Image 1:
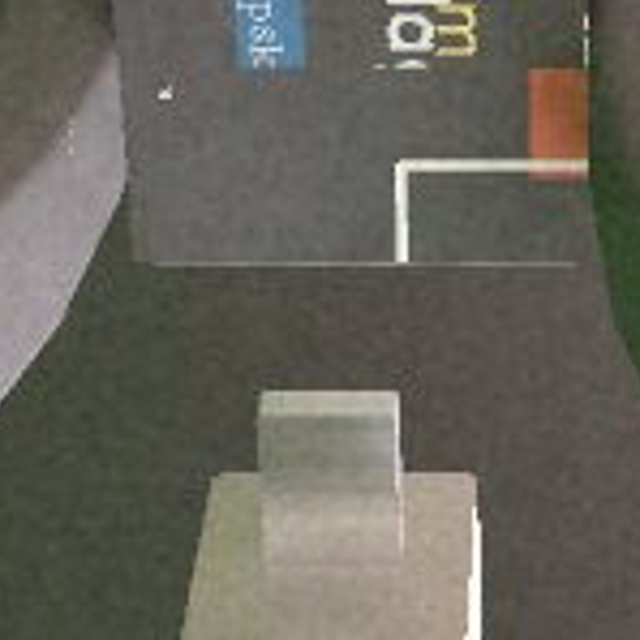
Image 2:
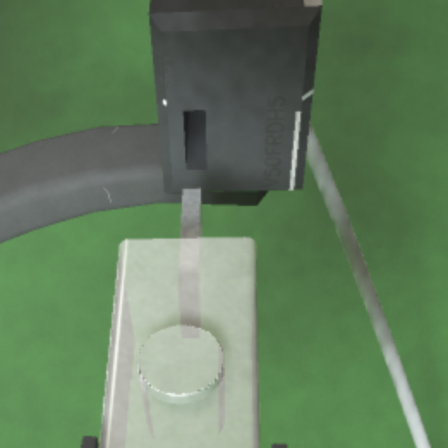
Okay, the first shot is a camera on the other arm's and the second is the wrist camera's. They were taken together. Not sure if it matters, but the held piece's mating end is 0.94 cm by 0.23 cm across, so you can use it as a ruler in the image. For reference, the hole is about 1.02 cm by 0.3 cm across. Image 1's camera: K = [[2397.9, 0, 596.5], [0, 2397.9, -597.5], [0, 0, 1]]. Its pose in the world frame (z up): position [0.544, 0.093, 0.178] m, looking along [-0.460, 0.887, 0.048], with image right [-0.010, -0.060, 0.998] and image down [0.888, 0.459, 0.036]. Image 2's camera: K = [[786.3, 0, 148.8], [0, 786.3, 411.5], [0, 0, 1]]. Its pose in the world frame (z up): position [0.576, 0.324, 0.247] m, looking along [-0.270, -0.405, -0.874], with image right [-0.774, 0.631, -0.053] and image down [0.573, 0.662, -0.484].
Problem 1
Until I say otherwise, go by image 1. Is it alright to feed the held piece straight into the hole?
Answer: Yes. It's lined up and straight, so guide it straight in.
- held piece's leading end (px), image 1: [327, 402]
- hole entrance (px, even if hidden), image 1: [314, 226]
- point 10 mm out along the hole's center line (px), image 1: [320, 348]
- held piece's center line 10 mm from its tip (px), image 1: [333, 517]
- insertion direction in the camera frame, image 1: [0.00, -0.94, -0.35]
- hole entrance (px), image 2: [195, 141]
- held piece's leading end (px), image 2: [193, 214]
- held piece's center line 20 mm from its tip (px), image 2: [188, 338]
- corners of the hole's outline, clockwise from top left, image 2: [182, 110], [205, 109], [207, 169], [186, 170]
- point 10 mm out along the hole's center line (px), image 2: [193, 191]
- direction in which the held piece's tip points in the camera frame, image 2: [0.06, -0.85, 0.52]
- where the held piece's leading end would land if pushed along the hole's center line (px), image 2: [195, 139]
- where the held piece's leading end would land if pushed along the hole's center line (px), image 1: [318, 225]
